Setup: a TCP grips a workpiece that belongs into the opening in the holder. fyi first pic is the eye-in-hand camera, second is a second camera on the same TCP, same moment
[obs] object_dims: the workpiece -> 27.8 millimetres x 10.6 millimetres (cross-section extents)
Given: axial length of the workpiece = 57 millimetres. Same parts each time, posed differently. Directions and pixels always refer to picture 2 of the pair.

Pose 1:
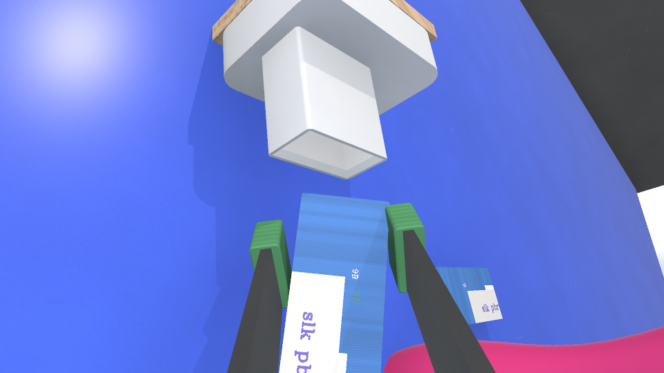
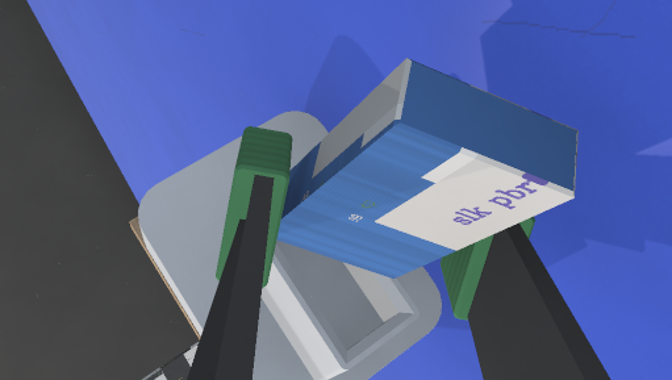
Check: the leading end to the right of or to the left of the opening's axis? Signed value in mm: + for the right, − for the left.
-2.3
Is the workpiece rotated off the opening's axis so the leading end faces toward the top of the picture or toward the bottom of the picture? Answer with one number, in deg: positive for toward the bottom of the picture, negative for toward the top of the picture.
0.9
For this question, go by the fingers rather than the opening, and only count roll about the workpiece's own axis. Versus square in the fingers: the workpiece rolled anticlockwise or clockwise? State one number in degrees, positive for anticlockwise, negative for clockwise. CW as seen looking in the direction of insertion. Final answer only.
-5.4

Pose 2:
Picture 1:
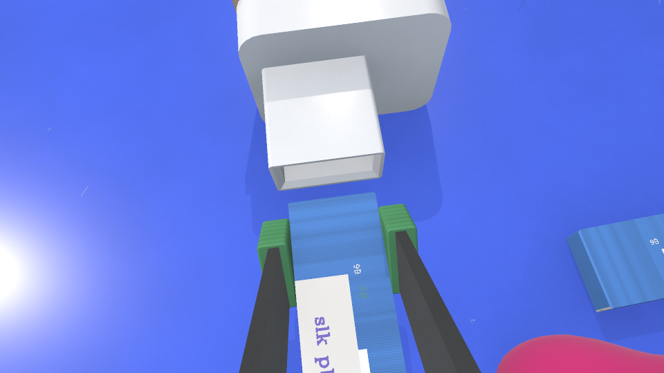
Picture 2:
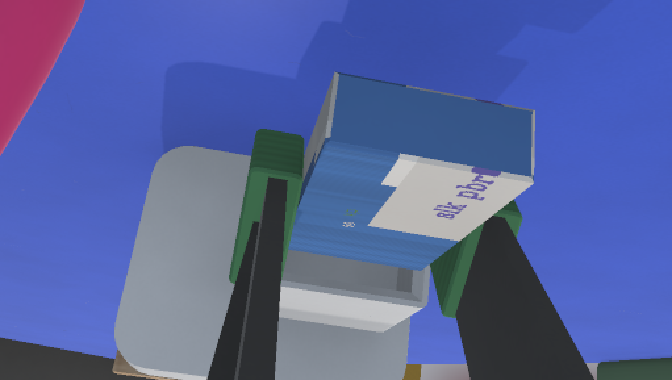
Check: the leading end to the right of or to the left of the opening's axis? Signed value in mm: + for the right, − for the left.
0.0
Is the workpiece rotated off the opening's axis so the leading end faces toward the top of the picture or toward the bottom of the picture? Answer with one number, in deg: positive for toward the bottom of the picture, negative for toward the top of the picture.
0.0
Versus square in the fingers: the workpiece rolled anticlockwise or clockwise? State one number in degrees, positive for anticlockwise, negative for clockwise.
0.0

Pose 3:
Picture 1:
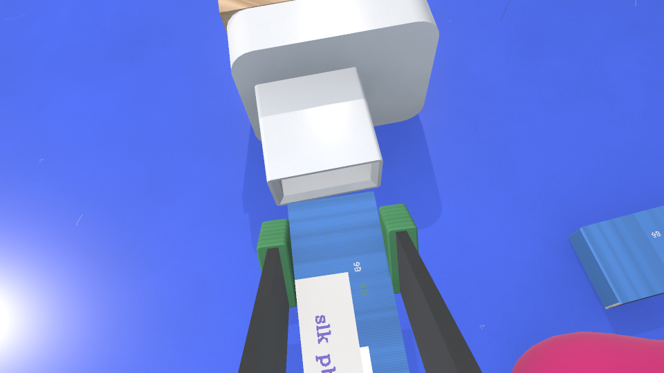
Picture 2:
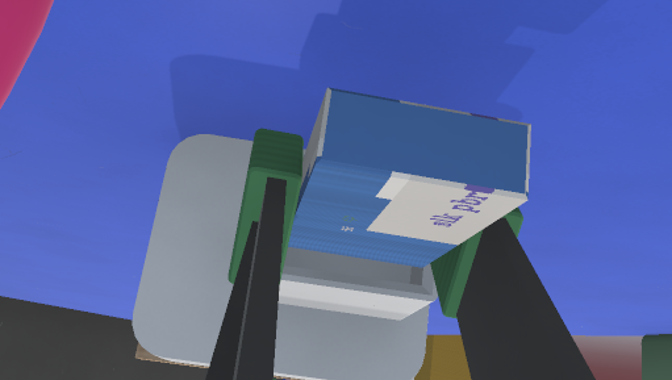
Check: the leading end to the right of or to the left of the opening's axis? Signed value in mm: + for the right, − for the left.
-0.1
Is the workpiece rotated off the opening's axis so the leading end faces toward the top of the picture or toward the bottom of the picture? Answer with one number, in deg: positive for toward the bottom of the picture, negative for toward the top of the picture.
-0.3
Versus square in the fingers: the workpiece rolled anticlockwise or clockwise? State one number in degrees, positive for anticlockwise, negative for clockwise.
0.1

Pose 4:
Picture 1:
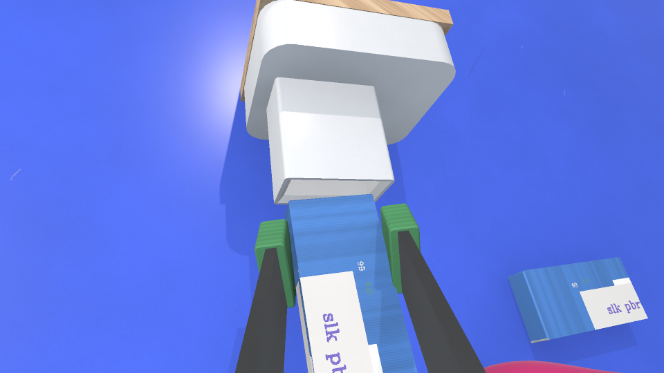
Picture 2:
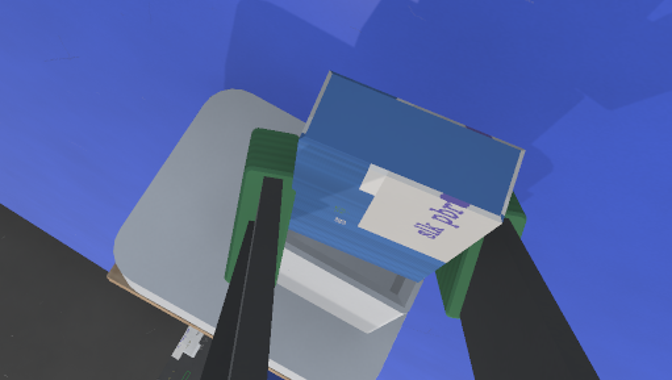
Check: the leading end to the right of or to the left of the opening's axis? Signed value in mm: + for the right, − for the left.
2.1
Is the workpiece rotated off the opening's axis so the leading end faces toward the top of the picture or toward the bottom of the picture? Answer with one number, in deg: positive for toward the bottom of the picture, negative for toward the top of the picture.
-1.7
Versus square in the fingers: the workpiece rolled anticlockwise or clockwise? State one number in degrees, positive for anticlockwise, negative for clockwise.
-13.9

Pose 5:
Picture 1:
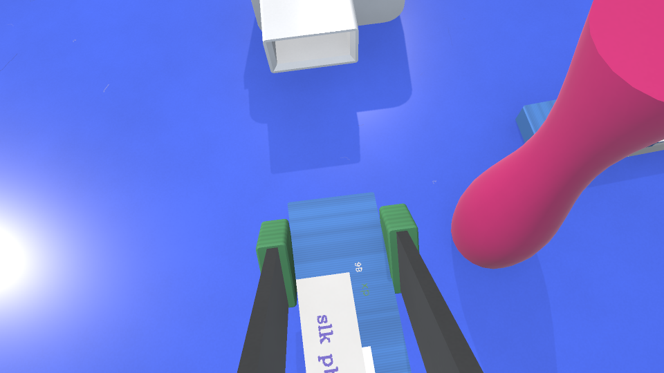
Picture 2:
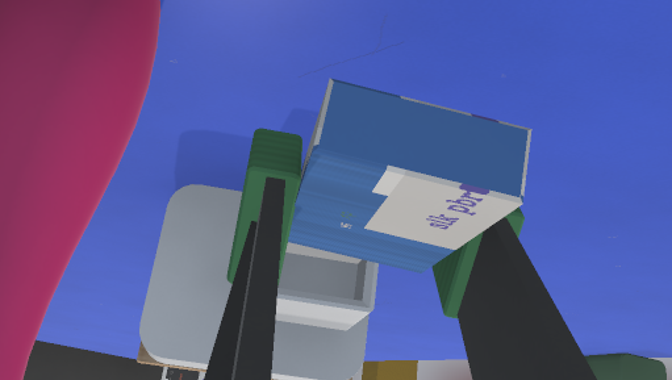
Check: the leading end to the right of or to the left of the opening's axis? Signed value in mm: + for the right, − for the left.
-0.3
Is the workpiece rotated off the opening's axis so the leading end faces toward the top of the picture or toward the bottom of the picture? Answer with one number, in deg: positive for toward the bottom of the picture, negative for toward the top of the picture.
-2.4
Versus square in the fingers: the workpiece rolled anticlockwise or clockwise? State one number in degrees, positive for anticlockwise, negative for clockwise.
-4.4
